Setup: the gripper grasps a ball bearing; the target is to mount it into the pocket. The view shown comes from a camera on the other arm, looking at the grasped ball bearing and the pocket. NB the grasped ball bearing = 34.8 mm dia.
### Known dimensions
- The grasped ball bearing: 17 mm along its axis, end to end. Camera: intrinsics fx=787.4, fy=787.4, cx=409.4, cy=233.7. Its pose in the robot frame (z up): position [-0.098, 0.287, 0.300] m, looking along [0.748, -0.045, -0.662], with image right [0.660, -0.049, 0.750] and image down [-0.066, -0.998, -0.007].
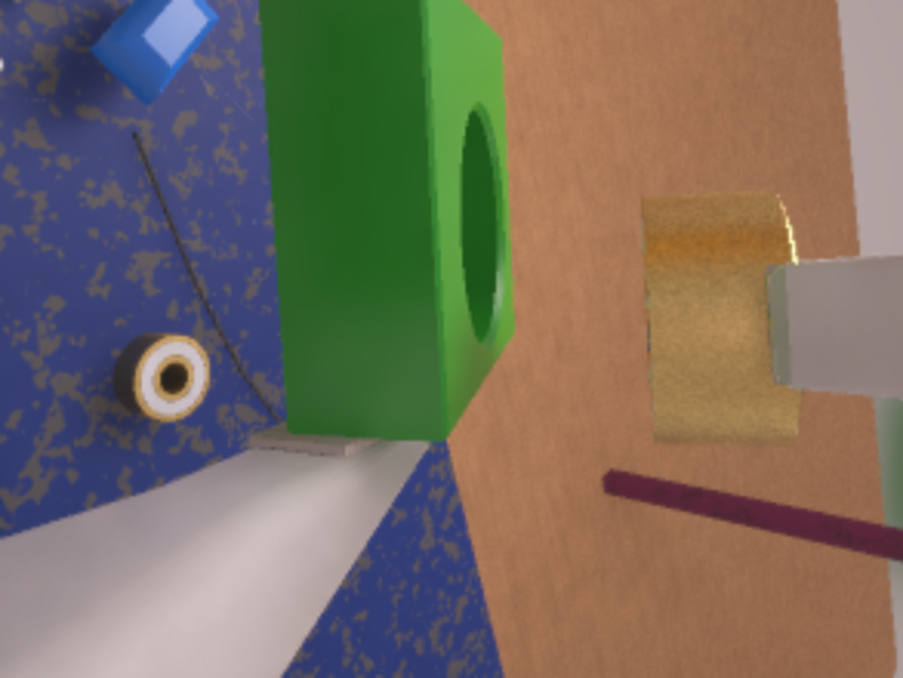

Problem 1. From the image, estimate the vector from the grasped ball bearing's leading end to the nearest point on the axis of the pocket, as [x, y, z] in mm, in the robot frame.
[1.6, 13.9, -0.7]

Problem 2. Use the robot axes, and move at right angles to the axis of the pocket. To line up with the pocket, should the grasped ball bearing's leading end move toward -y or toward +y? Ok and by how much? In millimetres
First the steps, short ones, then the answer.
Move toward the bottom of the picture ≈ -14.0 mm, along [-0.09, -0.99, 0.04]
Move further from the camera ≈ 0.3 mm, along [0.89, -0.10, -0.44]
y: -14.0 × -0.99 + 0.3 × -0.1 = 13.8 mm
=> +y, 13.8 mm

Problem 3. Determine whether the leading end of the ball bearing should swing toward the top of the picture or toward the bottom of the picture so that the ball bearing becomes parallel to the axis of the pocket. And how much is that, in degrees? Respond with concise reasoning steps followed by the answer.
Leading end at [647, 318]
10 mm back along its center line: [722, 317]
If it were straight, that would be at [722, 318]
The difference has a component of 1.1 px toward the top of the picture
At about 7.2 px/mm, that's 1.1 / 7.2 = 0.2 mm
Its tail end leans asin(0.2 / 10) = 1° that way, so its leading end points toward the bottom of the picture
=> up, 1°

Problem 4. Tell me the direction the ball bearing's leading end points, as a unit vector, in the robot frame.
[-0.43, -0.01, -0.90]

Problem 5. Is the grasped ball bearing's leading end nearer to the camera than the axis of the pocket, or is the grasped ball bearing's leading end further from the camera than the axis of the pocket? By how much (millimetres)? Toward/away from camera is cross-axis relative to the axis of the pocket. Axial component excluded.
Unclear from this view: probably between 4.0 mm nearer and 7.0 mm further. A closer look or another angle would help.
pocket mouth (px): [485, 226]
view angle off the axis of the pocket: 80°
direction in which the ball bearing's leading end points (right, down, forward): [-0.96, 0.05, 0.27]

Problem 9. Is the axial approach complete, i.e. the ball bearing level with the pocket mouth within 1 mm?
no
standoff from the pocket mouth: 23.1 mm
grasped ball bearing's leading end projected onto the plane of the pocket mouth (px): [487, 318]
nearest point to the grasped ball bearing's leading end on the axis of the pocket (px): [644, 221]
